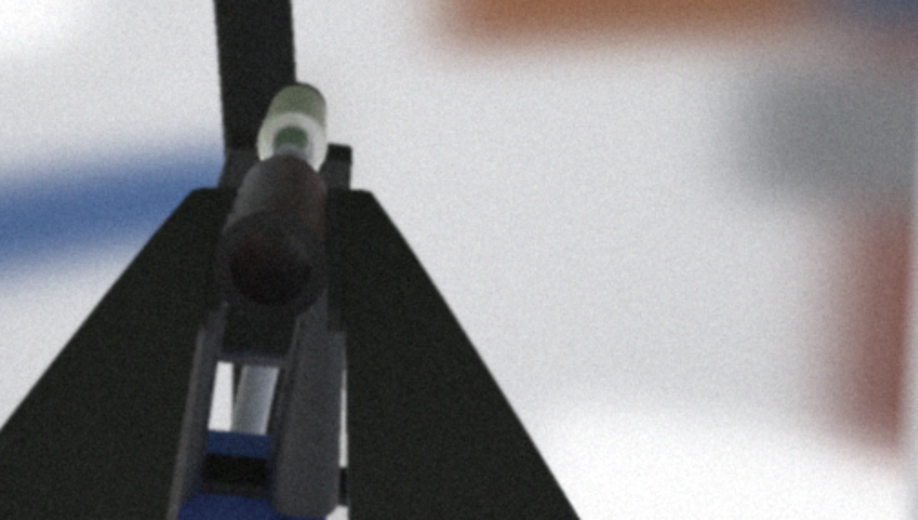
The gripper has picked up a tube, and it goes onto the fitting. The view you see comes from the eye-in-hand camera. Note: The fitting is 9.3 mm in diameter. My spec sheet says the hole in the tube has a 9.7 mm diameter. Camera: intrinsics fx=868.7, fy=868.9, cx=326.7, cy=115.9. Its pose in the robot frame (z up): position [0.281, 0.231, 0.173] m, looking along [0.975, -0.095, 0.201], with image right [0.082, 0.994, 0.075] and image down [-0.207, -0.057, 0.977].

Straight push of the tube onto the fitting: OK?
Yes. It's lined up and straight, so guide it straight on.

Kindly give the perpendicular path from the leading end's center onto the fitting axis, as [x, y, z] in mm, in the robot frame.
[0.0, -0.1, 0.0]

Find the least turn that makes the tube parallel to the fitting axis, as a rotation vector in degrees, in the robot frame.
[0, 0, 0]

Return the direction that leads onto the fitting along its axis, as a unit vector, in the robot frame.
[0.99, -0.09, 0.05]

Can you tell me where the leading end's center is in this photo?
(283, 197)

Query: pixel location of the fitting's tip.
(289, 162)

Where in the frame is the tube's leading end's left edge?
(239, 197)

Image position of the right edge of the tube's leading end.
(326, 197)

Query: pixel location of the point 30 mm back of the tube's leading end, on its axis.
(273, 254)

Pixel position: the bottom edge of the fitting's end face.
(289, 180)

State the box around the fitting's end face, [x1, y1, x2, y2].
[270, 143, 307, 180]

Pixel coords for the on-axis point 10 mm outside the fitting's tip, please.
(287, 173)

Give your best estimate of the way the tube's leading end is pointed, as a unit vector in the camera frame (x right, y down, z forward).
[-0.01, -0.15, 0.99]

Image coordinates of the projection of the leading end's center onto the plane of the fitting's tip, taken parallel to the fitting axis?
(289, 162)
